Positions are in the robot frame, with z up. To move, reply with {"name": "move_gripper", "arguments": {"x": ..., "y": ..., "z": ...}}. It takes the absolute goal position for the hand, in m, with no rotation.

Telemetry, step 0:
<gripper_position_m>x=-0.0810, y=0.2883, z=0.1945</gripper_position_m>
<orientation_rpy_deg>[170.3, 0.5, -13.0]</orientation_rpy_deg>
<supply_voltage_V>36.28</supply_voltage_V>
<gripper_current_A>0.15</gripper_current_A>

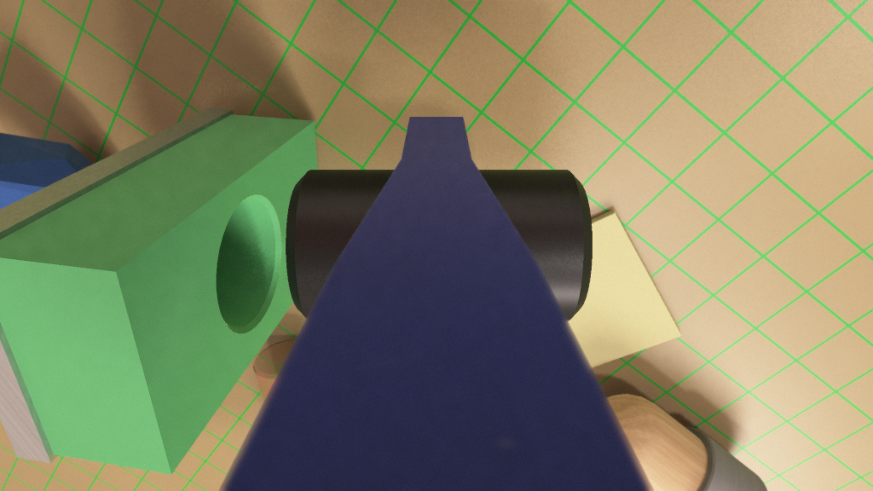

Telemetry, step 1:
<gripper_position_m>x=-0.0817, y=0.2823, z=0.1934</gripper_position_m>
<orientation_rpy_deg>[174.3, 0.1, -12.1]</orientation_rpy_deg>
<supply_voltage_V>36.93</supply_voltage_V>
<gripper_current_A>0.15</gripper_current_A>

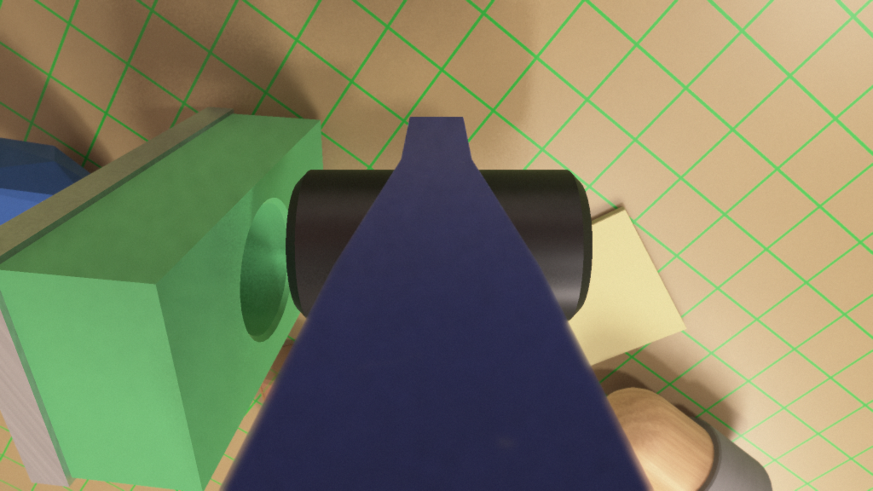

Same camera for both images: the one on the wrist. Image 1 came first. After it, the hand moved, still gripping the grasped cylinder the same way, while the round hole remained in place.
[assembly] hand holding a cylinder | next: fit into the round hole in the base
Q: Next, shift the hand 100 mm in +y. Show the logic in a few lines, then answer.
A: Now at x=-0.0817, y=0.2823, z=0.1934
Move by x=0.0000, y=0.1000, z=0.0000
x: -0.0817 + 0.0000 = -0.0817
y: 0.2823 + 0.1000 = 0.3823
z: 0.1934 + 0.0000 = 0.1934
So: {"name": "move_gripper", "arguments": {"x": -0.0817, "y": 0.3823, "z": 0.1934}}
